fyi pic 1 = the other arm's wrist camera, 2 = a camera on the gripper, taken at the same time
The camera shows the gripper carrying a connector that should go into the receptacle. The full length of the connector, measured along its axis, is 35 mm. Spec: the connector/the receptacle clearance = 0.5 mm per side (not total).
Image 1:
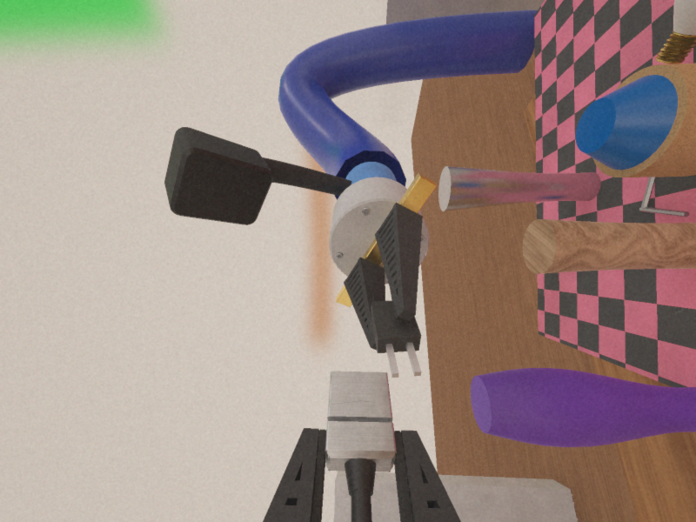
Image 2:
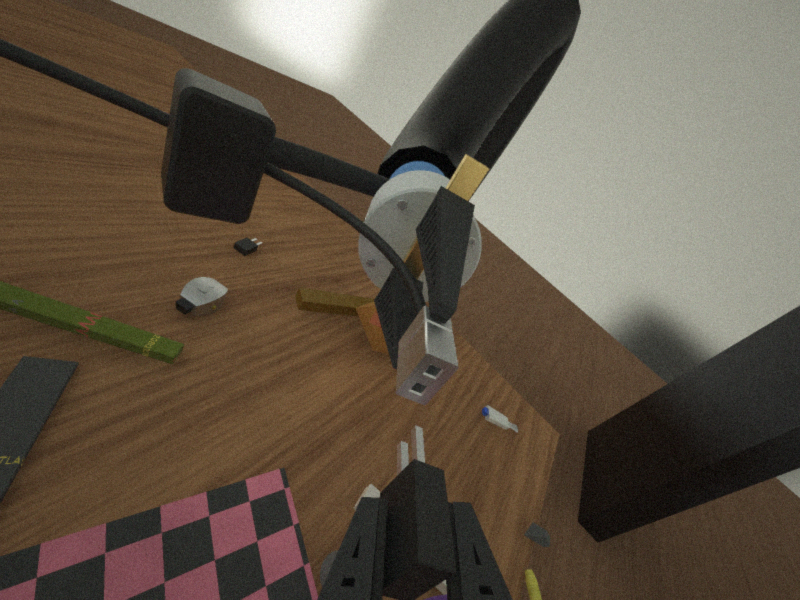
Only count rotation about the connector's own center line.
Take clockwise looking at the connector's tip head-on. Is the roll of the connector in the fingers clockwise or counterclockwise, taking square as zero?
counterclockwise
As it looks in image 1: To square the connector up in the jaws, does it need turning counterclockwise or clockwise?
clockwise
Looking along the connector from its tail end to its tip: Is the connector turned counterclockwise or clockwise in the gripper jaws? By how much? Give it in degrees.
29° clockwise
